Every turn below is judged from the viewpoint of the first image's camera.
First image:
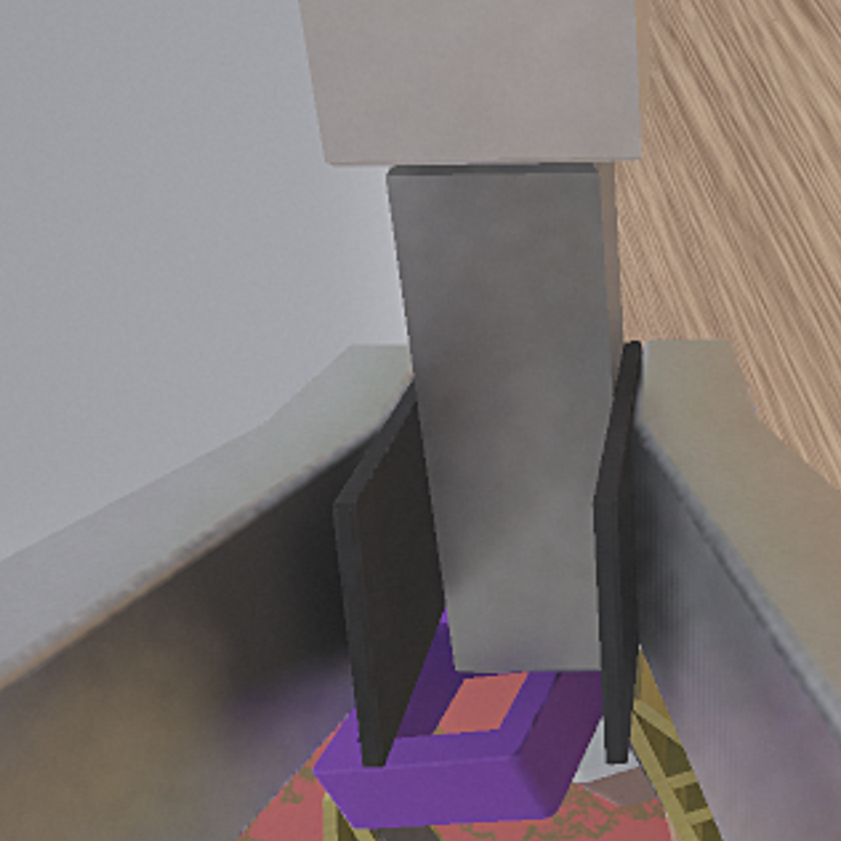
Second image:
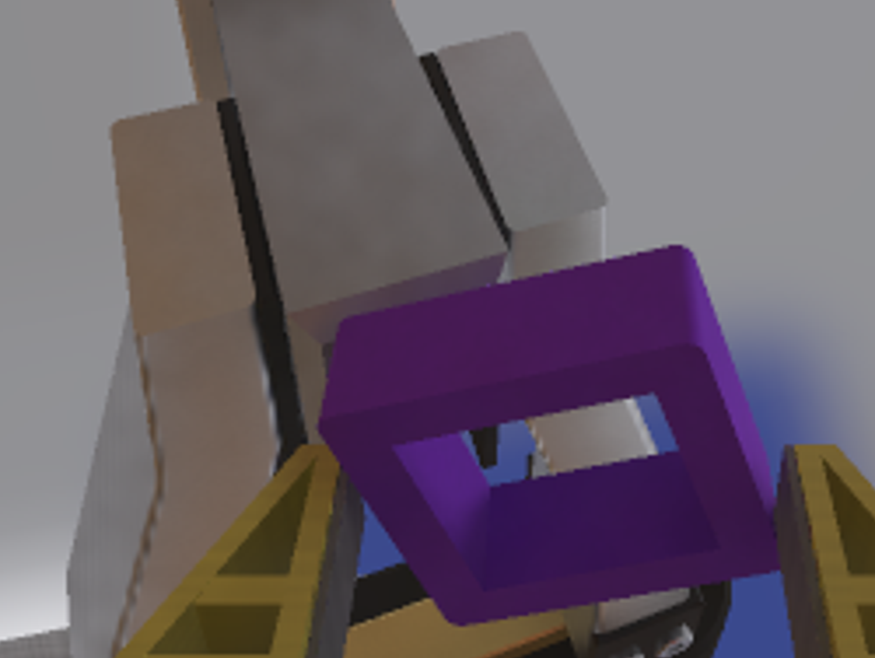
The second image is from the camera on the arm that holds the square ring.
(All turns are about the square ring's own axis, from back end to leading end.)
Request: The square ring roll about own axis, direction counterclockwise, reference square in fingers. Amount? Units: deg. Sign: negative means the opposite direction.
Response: -17

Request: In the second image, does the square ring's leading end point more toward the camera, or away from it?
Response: Away
